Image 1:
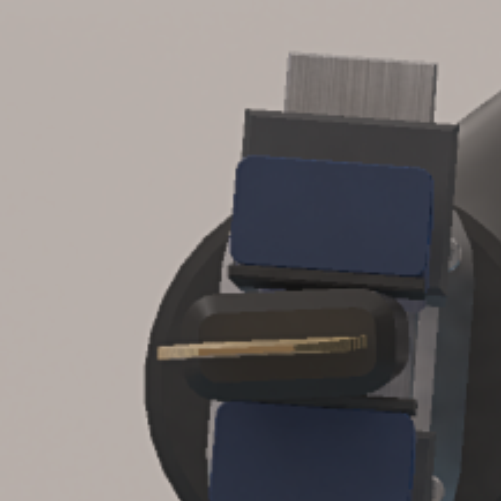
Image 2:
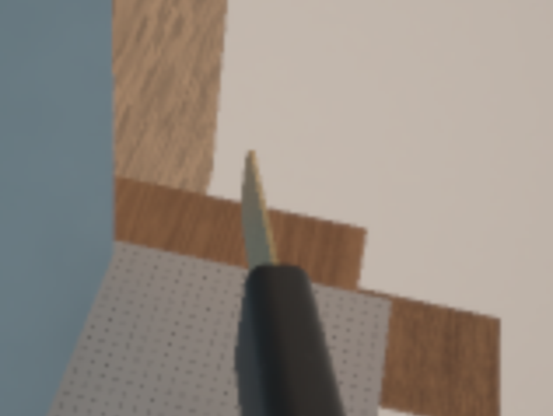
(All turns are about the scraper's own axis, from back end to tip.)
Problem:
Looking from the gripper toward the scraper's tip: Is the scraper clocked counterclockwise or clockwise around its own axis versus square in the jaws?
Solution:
clockwise
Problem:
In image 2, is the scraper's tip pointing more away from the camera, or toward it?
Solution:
away
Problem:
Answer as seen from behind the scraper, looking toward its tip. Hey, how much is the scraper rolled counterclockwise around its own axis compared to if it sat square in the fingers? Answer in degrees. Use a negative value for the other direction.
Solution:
-7
